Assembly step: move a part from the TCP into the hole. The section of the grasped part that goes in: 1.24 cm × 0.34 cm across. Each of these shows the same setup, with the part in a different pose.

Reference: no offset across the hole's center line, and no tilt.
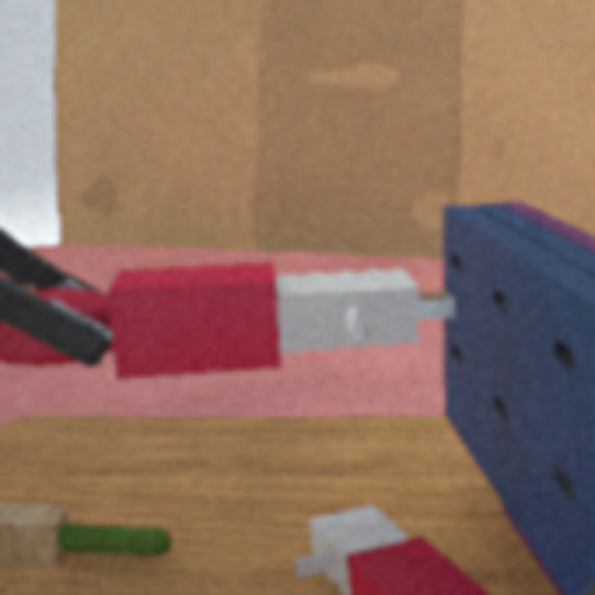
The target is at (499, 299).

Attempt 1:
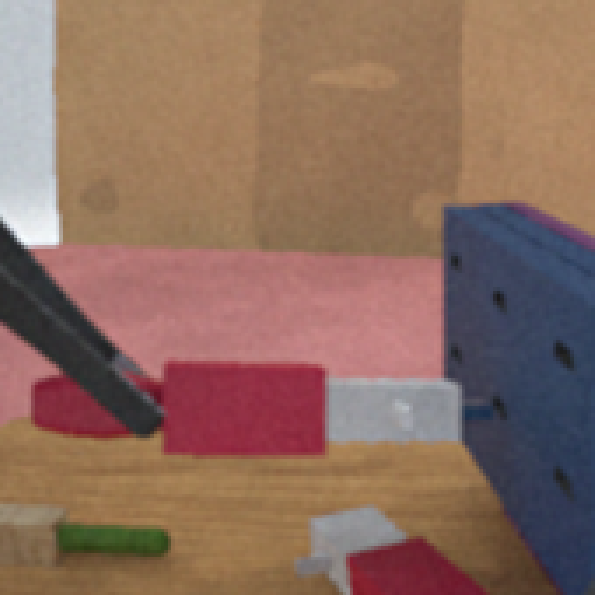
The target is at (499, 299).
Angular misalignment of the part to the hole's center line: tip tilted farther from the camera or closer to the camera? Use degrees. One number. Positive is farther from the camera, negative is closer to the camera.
+3
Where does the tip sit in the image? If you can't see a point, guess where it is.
(487, 409)
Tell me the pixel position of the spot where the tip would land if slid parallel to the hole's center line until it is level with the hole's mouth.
(499, 408)
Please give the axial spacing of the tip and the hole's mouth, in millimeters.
2.9

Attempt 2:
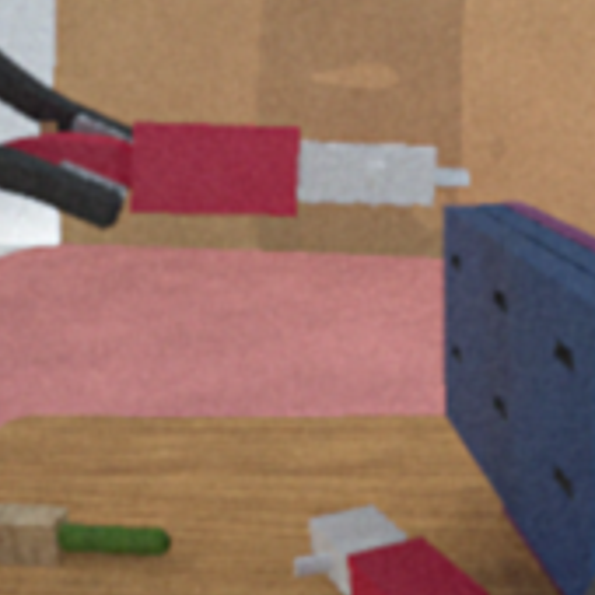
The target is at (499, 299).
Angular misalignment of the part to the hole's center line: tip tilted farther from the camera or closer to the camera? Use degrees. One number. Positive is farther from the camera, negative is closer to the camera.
+4
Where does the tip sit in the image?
(462, 177)
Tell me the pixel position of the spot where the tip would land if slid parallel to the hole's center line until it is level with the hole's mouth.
(491, 176)
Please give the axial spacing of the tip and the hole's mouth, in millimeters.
6.7

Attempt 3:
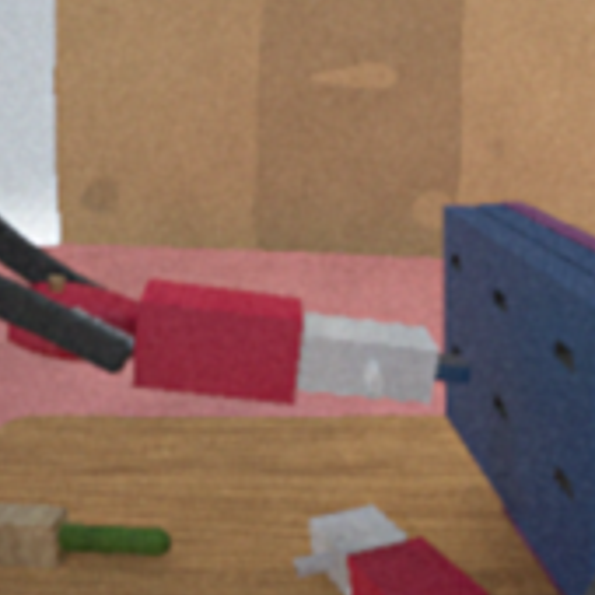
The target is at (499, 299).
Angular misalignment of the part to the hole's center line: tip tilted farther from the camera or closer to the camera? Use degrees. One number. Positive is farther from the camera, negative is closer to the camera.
+2
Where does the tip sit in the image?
(465, 368)
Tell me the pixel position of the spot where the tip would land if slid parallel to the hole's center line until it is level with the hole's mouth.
(499, 365)
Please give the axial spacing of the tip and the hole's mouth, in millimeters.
7.9

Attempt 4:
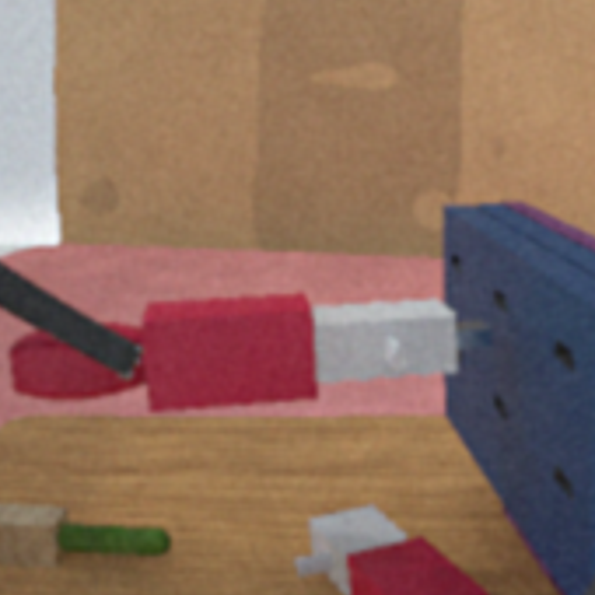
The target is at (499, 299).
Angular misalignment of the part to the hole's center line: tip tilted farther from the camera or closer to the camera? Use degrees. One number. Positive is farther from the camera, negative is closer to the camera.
+1
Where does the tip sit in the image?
(485, 331)
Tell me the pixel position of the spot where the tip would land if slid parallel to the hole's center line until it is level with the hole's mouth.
(506, 330)
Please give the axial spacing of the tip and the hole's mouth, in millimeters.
4.6

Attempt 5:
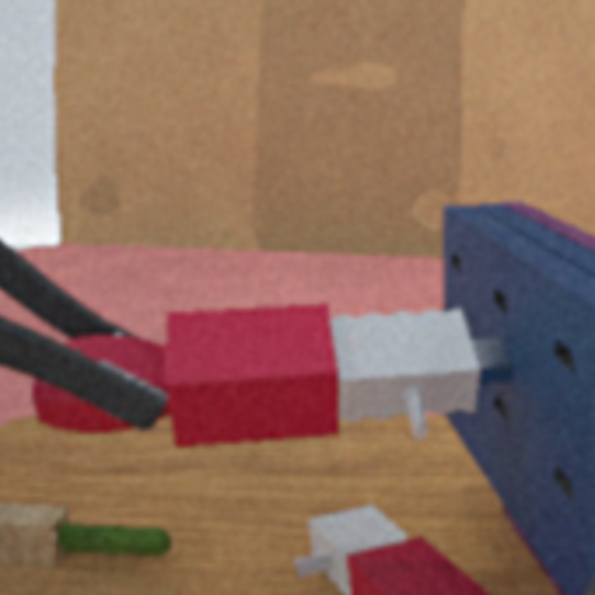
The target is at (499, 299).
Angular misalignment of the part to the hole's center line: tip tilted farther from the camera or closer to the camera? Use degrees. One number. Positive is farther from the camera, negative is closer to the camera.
0
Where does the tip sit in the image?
(506, 356)
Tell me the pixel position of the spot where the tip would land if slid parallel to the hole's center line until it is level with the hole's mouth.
(508, 356)
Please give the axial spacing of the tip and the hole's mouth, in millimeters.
0.4

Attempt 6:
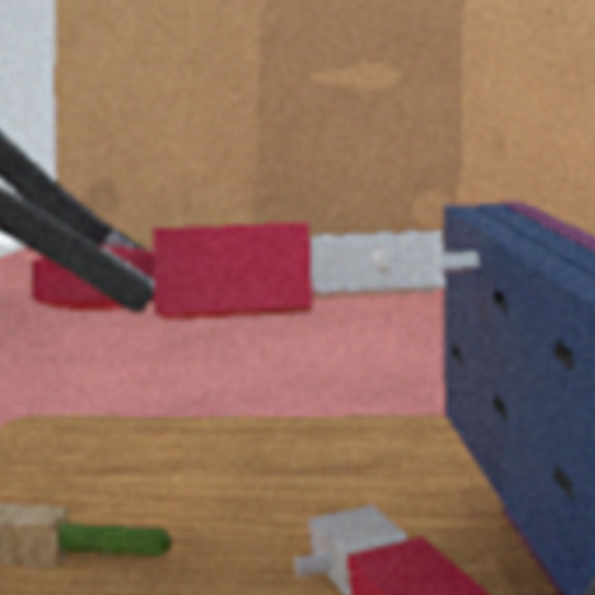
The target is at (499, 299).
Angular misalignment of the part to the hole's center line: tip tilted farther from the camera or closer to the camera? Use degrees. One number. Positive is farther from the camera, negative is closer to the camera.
-2
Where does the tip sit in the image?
(473, 262)
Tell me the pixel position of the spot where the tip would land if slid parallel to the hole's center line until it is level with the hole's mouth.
(485, 261)
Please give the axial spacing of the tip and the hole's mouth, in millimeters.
2.8

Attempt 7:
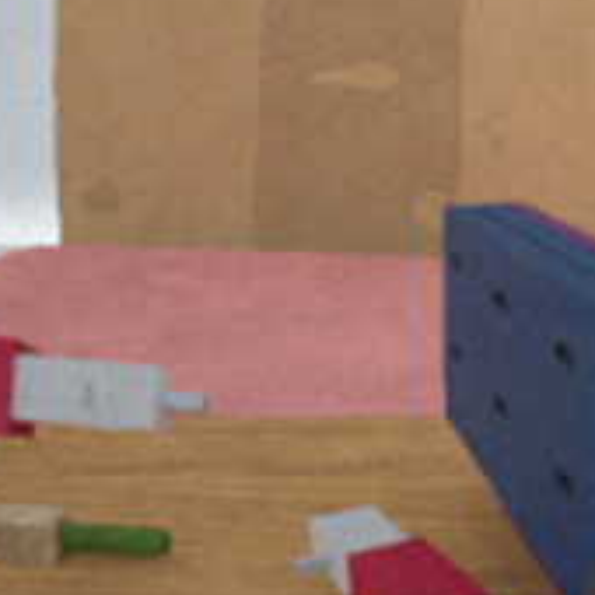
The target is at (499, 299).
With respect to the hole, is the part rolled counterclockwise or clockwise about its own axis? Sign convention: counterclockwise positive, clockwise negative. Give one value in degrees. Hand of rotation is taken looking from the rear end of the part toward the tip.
+23
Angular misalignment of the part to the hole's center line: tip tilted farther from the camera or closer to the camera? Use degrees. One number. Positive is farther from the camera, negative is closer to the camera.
-3
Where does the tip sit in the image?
(206, 404)
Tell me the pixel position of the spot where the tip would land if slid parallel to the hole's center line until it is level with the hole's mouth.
(519, 379)
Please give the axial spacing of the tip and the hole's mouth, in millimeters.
65.6
